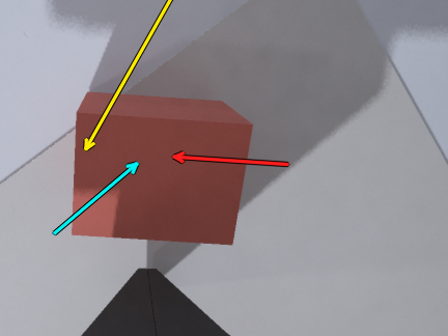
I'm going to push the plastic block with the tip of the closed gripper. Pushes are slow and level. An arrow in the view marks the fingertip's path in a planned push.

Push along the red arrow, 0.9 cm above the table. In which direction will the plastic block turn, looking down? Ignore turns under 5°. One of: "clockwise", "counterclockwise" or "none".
none
